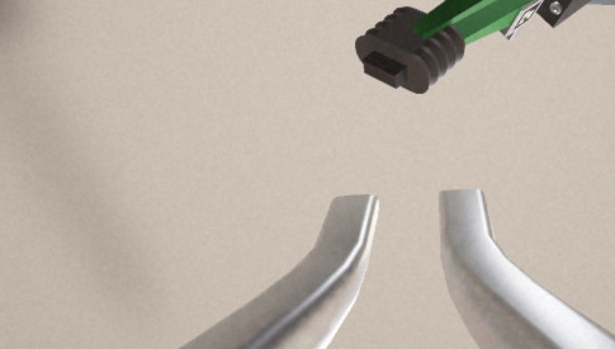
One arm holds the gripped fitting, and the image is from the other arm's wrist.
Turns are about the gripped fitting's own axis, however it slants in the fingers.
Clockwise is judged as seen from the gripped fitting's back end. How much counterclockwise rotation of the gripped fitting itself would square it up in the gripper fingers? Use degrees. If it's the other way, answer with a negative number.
23
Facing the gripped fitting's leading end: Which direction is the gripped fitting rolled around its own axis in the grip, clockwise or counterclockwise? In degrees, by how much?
counterclockwise, 23°
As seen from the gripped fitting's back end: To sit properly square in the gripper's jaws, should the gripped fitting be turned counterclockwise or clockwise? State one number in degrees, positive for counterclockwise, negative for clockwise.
23
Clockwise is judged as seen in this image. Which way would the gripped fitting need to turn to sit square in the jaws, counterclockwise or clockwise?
clockwise
